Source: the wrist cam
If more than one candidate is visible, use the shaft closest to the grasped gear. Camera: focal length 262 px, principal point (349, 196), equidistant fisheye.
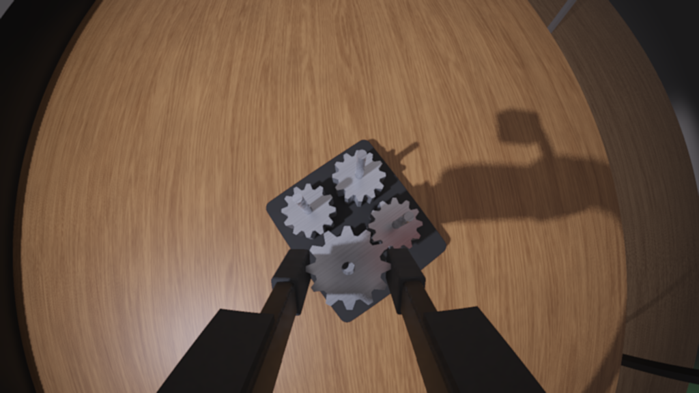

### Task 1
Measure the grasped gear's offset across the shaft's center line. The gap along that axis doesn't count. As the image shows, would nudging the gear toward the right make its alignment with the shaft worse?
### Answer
Yes
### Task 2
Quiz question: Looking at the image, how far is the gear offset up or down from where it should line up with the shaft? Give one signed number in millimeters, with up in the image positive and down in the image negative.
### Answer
-0.9 mm
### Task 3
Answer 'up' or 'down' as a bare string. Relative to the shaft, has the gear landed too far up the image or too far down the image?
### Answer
down
